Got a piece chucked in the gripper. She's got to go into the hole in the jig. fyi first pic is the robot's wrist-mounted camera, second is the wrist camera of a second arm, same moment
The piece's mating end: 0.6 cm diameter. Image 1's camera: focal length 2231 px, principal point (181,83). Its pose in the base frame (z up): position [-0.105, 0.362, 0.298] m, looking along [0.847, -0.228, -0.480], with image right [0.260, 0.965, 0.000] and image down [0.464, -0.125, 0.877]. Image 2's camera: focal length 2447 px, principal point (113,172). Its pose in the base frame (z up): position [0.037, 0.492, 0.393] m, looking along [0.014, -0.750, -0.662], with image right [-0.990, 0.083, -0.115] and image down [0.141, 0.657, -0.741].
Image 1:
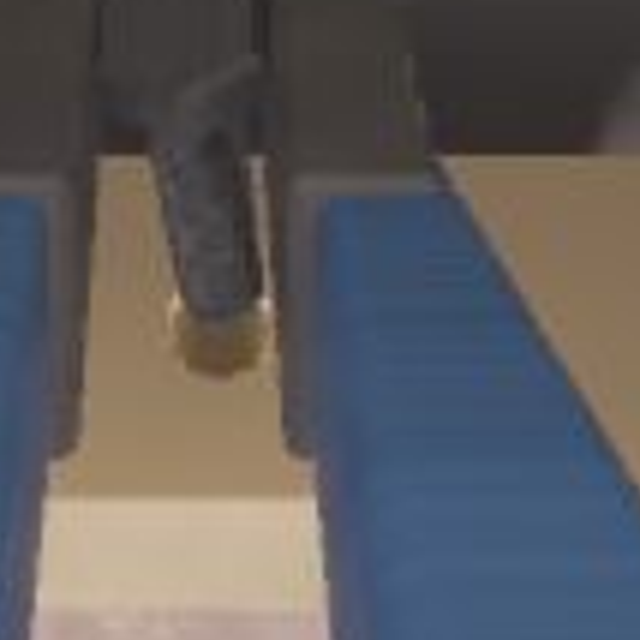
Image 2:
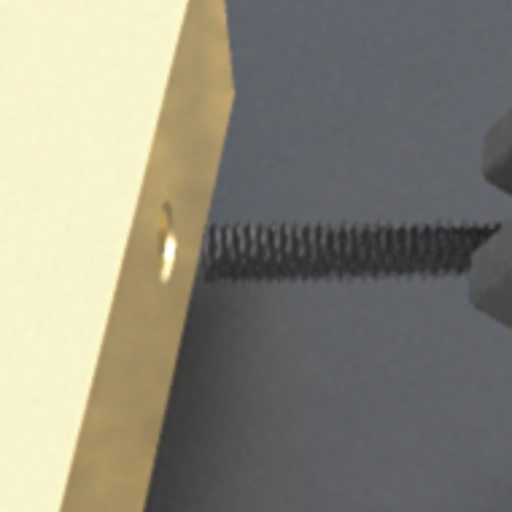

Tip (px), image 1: (222,289)
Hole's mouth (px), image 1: (220,327)
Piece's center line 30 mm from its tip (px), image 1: (187,82)
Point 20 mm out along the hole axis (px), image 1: (225,204)
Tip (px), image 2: (205,254)
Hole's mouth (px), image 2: (165,241)
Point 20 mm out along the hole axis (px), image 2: (381,250)
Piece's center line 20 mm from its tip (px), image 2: (422,250)
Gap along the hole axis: 3.6 mm
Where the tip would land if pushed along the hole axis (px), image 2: (166,252)
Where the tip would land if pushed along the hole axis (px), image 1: (221,310)

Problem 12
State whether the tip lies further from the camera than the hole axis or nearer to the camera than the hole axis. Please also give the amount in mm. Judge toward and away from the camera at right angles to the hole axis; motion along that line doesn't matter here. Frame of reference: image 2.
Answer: Further, 0.9 mm

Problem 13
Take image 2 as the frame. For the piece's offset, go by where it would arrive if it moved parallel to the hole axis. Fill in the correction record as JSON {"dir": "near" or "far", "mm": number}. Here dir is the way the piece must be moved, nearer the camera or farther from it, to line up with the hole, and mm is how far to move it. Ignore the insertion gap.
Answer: {"dir": "near", "mm": 0.9}

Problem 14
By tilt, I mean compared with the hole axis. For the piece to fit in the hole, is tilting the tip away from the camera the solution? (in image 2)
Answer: Yes

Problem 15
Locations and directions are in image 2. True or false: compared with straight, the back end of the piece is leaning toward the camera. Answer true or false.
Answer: false

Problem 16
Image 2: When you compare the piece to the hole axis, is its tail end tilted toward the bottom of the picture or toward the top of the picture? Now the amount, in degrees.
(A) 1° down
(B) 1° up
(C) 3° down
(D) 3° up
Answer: D
